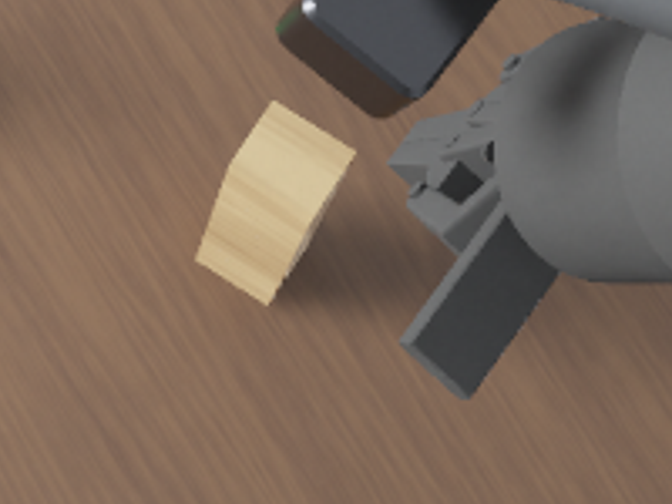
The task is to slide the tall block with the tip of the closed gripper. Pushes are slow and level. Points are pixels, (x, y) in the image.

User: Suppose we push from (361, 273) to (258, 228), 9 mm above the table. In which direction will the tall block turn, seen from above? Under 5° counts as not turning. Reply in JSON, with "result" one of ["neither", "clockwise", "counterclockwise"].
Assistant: {"result": "counterclockwise"}
